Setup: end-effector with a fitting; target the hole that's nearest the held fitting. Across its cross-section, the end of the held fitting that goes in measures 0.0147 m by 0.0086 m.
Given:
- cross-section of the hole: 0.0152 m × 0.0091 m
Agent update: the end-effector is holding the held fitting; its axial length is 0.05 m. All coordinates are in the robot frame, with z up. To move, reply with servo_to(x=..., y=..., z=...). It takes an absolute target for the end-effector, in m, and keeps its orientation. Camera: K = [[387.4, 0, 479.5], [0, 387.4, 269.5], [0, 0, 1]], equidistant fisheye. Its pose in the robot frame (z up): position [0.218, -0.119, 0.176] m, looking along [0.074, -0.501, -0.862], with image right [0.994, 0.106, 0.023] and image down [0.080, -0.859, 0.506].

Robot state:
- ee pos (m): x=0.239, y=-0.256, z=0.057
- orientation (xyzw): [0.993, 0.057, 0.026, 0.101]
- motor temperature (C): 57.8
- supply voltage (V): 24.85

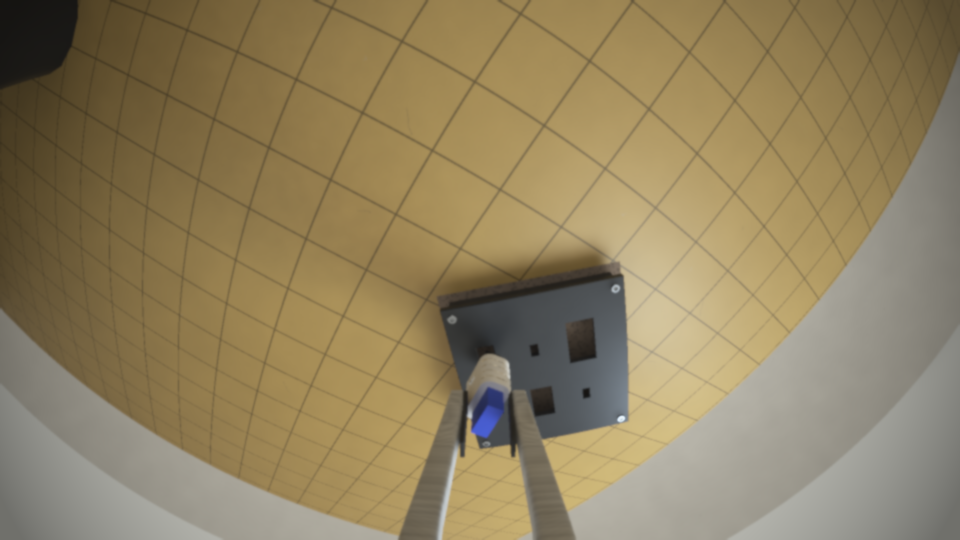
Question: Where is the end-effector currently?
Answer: x=0.239, y=-0.256, z=0.057
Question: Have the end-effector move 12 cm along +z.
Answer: servo_to(x=0.239, y=-0.256, z=0.177)
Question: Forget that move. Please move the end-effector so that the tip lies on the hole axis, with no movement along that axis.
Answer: servo_to(x=0.239, y=-0.256, z=0.057)
